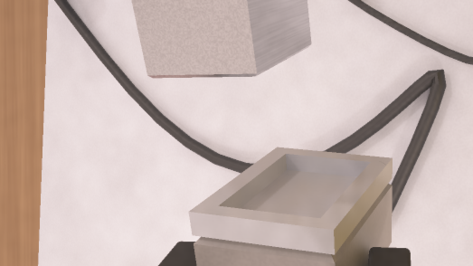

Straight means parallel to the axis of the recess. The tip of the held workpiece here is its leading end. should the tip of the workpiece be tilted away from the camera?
yes
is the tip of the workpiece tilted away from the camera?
no
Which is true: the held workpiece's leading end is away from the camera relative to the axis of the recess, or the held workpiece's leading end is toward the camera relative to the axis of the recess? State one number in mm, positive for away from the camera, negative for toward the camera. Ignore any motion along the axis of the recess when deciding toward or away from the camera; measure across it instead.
-4
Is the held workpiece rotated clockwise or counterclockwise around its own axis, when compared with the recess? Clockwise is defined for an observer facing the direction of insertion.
Counterclockwise
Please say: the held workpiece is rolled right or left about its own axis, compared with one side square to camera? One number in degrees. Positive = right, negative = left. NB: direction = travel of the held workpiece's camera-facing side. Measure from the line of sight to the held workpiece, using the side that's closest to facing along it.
-24
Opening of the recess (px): [300, 182]
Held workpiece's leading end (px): [238, 61]
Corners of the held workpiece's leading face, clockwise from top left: [152, 78], [224, 49], [308, 47], [255, 76]
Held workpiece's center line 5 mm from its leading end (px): [233, 32]
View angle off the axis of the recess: 69°
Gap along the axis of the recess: 26 mm
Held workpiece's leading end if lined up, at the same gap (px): [293, 55]
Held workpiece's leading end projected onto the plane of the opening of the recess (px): [251, 192]
